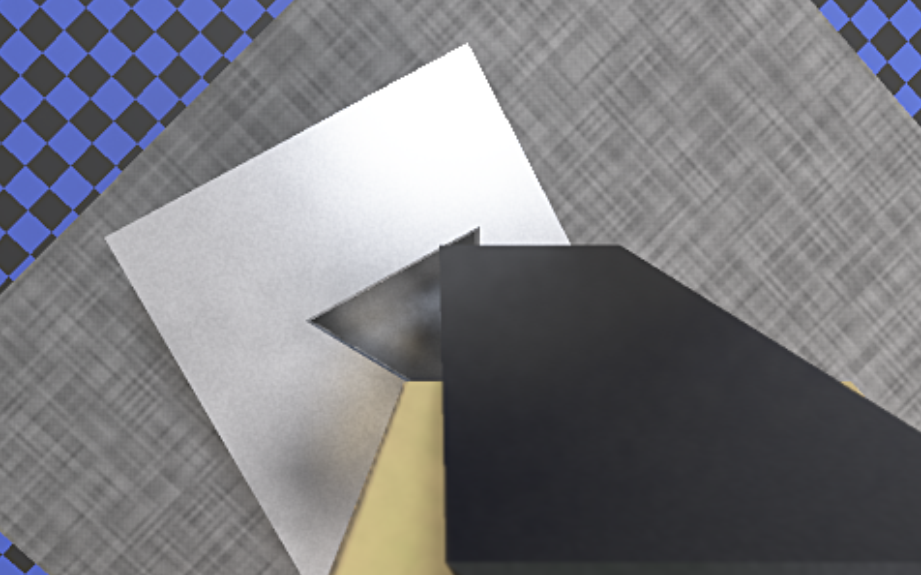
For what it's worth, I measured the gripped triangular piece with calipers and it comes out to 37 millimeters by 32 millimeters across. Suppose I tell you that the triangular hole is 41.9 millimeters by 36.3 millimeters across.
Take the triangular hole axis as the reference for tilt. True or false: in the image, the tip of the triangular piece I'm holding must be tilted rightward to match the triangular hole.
False
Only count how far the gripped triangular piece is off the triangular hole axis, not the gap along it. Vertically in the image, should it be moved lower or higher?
Lower
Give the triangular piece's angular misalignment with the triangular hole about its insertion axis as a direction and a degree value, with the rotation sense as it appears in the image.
clockwise 28 deg
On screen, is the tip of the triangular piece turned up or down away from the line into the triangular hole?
up
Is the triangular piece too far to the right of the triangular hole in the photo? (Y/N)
Y
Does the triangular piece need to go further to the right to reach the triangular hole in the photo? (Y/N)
N
